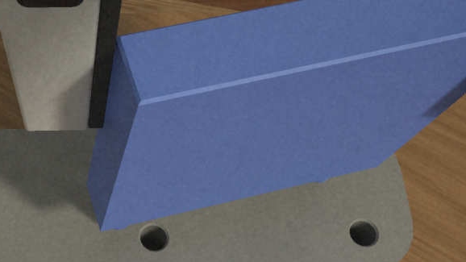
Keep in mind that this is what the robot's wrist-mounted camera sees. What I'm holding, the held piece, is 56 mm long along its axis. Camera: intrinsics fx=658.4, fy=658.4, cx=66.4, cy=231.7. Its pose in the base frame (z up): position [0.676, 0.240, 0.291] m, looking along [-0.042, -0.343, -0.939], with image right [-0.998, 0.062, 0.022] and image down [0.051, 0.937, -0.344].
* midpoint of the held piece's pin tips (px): [219, 195]
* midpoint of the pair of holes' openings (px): [259, 235]
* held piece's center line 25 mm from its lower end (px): [259, 140]
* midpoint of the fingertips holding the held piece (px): [283, 92]
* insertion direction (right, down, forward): [-0.02, 0.34, 0.94]
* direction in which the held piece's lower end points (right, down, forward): [-0.05, 0.32, 0.95]
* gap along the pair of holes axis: 0.0027 m
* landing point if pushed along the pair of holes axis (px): [216, 201]
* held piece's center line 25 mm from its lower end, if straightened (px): [255, 136]
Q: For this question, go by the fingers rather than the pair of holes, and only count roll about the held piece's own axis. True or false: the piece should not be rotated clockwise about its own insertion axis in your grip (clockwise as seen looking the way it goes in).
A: False
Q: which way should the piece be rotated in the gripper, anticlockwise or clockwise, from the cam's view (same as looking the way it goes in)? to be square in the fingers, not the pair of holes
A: clockwise
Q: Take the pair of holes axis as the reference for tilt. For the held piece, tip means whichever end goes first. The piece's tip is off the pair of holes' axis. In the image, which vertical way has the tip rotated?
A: Up
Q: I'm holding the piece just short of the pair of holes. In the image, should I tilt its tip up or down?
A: Down
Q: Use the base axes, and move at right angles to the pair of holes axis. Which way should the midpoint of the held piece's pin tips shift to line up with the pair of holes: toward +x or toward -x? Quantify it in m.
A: 0.0077 m -x
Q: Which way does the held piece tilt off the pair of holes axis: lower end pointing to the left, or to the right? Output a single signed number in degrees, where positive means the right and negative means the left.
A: -1
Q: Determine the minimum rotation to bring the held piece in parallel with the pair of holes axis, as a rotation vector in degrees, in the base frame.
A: [2, 1, 0]
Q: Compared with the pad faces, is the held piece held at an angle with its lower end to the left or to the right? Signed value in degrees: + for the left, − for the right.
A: 1
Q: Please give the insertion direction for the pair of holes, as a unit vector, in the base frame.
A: [0.00, 0.00, -1.00]
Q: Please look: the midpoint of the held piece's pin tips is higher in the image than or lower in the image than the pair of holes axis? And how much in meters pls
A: 0.0073 m higher
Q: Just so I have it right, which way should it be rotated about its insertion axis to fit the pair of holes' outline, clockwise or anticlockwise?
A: Clockwise
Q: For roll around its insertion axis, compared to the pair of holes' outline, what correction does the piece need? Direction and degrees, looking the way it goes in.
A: Clockwise 13°
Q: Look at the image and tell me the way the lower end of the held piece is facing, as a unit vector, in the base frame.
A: [0.02, -0.03, -1.00]
